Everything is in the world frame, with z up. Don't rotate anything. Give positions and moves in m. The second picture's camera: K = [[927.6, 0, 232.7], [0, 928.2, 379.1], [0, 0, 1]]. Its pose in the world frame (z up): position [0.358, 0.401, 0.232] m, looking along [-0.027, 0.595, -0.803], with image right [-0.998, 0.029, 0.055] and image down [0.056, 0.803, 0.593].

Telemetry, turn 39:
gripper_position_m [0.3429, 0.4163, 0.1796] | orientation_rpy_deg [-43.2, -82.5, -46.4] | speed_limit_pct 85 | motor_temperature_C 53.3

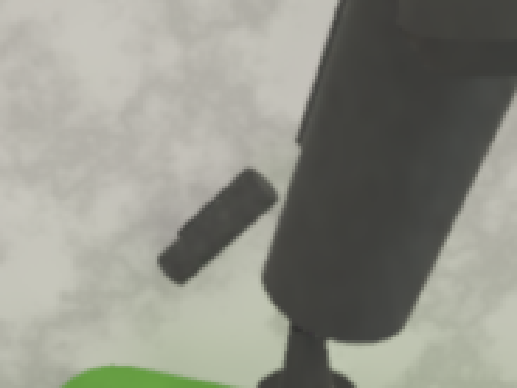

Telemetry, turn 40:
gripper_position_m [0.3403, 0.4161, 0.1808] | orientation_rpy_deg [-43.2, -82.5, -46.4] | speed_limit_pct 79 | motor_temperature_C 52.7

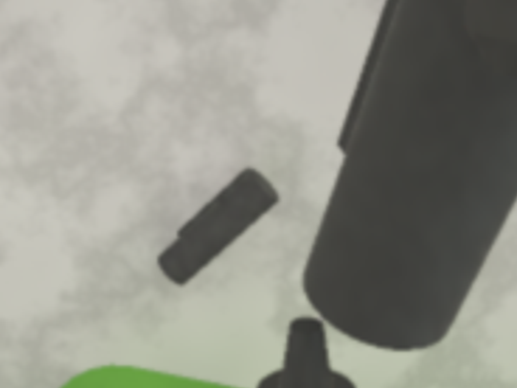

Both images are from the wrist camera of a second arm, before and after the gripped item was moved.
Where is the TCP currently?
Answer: [0.3403, 0.4161, 0.1808]
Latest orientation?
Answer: [-43.2, -82.5, -46.4]
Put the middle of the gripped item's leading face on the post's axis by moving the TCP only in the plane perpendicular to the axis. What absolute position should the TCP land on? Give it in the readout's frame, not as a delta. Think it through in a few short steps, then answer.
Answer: Now at [0.3403, 0.4161, 0.1808]
Move by [0.0048, 0.0000, -0.0005]
x: 0.3403 + 0.0048 = 0.3451
y: 0.4161 + 0.0000 = 0.4161
z: 0.1808 - 0.0005 = 0.1803
Answer: [0.3451, 0.4161, 0.1803]
